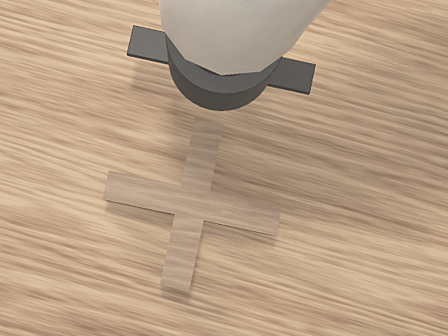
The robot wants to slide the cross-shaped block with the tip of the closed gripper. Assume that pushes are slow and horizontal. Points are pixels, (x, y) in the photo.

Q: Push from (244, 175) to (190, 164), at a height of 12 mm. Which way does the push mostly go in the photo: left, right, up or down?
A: left

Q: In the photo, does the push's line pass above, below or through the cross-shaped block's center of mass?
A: Above it

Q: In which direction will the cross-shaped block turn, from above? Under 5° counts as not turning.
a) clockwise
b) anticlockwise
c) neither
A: b
